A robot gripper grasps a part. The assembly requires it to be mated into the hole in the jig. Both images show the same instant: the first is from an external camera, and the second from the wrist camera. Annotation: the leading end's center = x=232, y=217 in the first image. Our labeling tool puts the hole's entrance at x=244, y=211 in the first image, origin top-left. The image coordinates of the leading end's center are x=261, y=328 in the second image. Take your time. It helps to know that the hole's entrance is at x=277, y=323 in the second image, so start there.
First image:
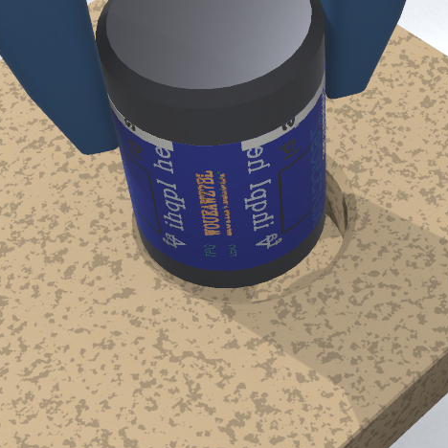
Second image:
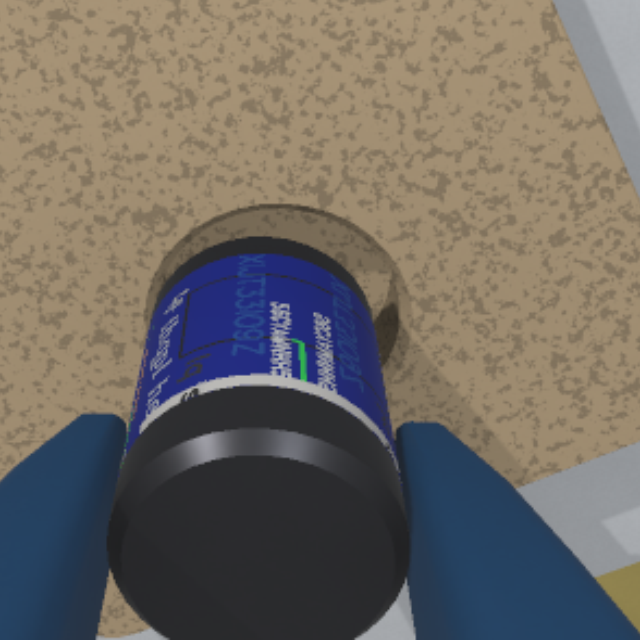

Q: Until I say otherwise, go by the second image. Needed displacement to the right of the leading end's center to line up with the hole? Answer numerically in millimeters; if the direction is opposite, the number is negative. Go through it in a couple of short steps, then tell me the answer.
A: Leading end at x=261, y=328, hole at x=277, y=323
Gap along the axis ≈ 0.2 mm
Pushed straight in, it lands at x=261, y=328
Its miss has a component of 15.9 px to the left
Scale that way ≈ 6.19 px/mm
Offset = 15.9 / 6.19 = 2.6 mm
So: +2.6

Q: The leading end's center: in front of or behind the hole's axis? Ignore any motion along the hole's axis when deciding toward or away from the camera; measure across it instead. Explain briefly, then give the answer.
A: The second image: leading end at x=261, y=328, hole at x=277, y=323
The first image: leading end at x=232, y=217, hole at x=244, y=211
Let g be the gap along the axis, d the offset away from the second image's camera, and s the offset to the right in the second image
s ≈ -2.6 mm
In the second image it looks 0.8 mm out along the axis: 0.54 g + 0.84 d + 0.01 s = 0.8
In the first image it looks -1.0 mm out along the axis: 0.63 g - 0.76 d + 0.14 s = -1.0
Solving: g = 0.1 mm, d = 0.9 mm
So: Behind
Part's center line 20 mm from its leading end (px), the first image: x=223, y=146
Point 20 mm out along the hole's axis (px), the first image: x=236, y=140
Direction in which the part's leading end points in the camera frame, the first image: [0.05, 0.57, 0.82]
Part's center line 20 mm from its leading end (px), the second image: x=260, y=405
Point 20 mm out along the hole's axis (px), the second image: x=278, y=400
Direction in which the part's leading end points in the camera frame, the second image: [0.03, -0.36, 0.93]
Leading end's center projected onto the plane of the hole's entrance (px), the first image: x=232, y=218
